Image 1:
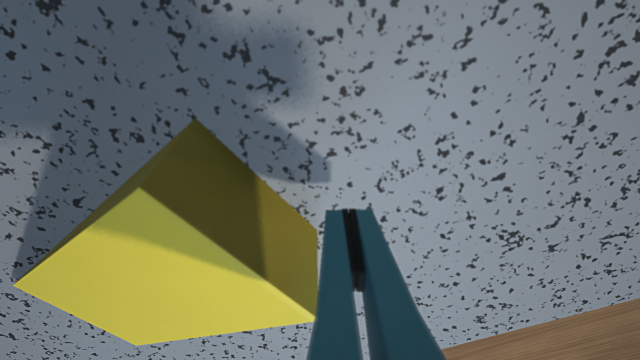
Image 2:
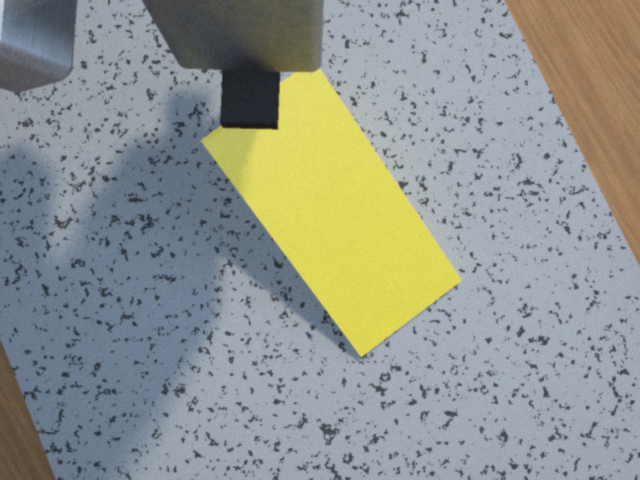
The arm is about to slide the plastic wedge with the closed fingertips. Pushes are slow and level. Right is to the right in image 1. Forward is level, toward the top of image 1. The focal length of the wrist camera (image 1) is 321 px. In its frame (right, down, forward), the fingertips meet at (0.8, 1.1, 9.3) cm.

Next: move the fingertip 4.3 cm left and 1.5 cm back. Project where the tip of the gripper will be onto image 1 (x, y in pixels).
(209, 255)

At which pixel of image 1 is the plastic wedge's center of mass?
(173, 262)

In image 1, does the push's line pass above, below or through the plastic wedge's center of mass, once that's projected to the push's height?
Through it

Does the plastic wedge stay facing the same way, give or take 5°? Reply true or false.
true

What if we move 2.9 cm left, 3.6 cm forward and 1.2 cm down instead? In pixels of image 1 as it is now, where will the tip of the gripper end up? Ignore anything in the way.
(239, 80)

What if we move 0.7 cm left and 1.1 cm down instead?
(322, 195)

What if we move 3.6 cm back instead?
(343, 295)
